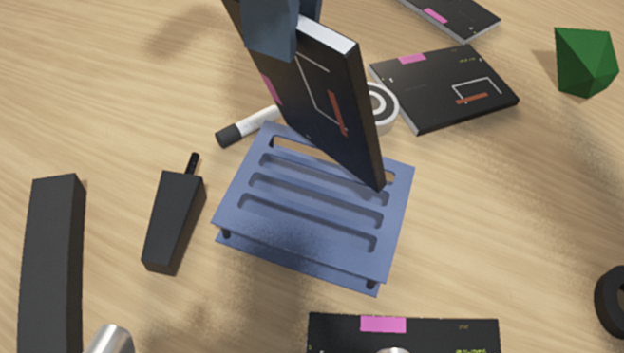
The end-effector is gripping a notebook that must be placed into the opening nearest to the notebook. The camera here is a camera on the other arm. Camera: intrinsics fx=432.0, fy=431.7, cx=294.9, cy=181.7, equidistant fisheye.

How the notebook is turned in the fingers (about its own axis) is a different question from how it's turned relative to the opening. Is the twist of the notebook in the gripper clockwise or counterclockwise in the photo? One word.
clockwise

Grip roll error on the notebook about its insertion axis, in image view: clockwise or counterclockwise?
clockwise

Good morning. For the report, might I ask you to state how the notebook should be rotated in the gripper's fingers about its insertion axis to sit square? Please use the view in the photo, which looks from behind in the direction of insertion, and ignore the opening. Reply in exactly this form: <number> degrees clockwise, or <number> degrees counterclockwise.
22 degrees counterclockwise

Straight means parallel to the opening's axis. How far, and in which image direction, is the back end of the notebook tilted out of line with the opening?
16° to the left

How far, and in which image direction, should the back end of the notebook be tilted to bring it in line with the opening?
16° to the right

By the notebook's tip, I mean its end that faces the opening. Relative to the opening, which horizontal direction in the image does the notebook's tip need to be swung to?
Left

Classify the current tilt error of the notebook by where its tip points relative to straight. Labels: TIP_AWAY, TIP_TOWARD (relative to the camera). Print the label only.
TIP_AWAY

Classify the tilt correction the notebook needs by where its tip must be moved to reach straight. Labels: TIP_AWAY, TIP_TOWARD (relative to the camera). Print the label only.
TIP_TOWARD

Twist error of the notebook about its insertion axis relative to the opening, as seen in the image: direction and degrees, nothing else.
clockwise 27°

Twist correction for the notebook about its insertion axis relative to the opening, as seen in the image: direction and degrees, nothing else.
counterclockwise 27°

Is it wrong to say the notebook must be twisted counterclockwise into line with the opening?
No
